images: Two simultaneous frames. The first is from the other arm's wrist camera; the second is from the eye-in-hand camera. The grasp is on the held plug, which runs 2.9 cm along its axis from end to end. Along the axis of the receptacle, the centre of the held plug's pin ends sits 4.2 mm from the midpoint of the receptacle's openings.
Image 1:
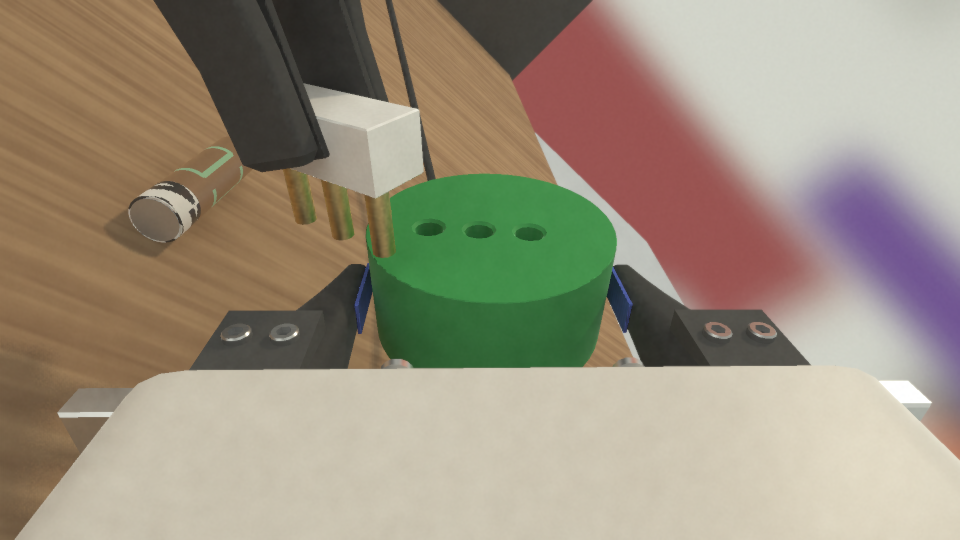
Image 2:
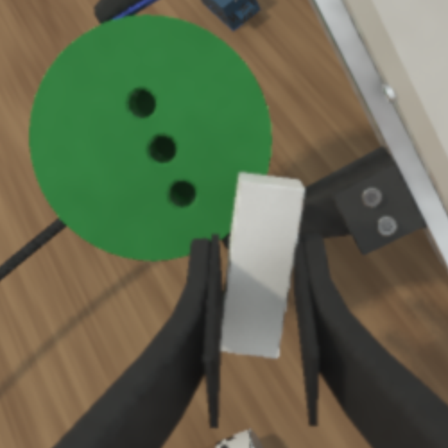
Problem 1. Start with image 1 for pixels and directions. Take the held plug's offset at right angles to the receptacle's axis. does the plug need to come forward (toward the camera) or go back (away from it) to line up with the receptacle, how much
back, 6 mm
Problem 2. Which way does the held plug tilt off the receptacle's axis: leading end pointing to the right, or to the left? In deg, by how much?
Right, 1°
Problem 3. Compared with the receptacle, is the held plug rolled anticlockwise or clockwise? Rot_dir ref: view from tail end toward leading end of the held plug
Clockwise
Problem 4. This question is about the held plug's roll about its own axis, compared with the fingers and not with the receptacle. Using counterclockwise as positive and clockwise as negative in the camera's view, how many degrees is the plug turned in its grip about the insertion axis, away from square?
-10°
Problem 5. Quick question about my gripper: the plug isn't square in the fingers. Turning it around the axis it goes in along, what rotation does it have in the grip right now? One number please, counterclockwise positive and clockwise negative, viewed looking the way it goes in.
-10°
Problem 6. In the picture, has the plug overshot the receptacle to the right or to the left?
It has overshot to the left.
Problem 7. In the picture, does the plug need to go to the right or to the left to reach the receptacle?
It needs to go to the right.
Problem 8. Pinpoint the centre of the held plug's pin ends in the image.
(343, 234)
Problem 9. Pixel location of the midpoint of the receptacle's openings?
(478, 229)
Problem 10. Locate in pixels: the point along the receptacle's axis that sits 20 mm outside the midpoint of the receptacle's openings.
(480, 149)
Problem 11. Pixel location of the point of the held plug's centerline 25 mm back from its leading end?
(322, 120)
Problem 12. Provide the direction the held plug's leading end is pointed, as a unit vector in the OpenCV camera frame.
[0.00, 0.82, 0.57]
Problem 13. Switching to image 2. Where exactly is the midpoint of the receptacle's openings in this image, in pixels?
(162, 150)
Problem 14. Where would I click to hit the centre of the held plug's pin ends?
(254, 240)
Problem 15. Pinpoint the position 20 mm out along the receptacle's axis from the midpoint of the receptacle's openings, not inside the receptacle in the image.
(154, 158)
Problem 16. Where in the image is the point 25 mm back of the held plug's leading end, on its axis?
(259, 268)
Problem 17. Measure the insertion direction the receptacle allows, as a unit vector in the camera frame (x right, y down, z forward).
[0.04, -0.24, 0.97]
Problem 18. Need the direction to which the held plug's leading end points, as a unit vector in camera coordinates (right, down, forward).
[0.04, -0.26, 0.96]
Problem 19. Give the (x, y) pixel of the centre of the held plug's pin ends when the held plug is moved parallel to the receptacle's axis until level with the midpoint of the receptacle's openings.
(253, 236)
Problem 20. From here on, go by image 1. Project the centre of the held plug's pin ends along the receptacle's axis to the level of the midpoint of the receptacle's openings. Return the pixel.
(345, 250)
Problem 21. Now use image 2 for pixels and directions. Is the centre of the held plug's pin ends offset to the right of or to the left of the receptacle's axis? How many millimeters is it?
Right, 23 mm
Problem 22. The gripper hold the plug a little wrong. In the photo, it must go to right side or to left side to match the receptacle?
Left side
